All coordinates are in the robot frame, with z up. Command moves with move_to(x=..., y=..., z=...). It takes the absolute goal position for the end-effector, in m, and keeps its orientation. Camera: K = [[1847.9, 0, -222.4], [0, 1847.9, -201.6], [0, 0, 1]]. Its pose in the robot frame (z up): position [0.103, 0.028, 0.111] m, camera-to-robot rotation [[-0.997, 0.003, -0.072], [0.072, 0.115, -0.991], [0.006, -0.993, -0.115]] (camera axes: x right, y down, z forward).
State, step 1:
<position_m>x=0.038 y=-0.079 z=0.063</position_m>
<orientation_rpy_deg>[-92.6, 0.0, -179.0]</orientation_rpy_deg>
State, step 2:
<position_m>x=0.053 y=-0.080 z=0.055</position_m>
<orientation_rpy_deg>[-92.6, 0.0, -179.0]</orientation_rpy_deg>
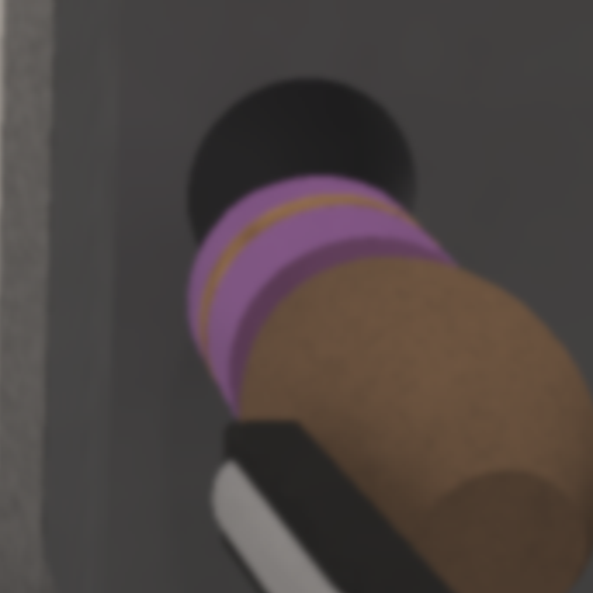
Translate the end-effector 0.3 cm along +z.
move_to(x=0.053, y=-0.080, z=0.058)

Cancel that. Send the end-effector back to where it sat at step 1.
move_to(x=0.038, y=-0.079, z=0.063)

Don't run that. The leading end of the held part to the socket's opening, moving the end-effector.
move_to(x=0.049, y=-0.088, z=0.058)
